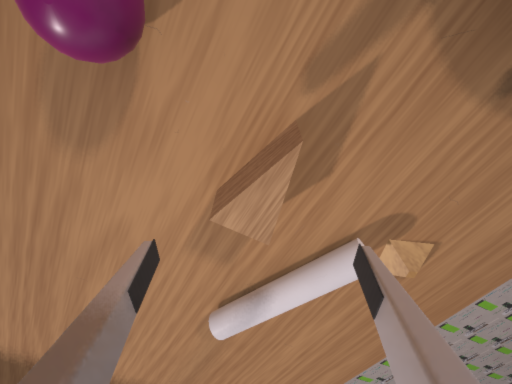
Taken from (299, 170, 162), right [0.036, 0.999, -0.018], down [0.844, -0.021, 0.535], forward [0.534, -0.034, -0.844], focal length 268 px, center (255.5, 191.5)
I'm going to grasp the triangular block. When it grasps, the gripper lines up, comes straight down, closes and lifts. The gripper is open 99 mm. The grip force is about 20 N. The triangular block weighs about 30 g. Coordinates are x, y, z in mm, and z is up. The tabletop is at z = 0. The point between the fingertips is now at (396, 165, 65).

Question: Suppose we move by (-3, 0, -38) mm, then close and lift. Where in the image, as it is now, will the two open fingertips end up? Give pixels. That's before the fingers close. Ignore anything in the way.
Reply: (177, 201) and (338, 205)

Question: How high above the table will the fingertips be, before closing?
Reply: 27 mm

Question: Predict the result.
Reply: It's held firmly, and lifts cleanly.

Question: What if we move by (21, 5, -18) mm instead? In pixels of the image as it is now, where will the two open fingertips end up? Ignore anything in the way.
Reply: (183, 253) and (349, 257)
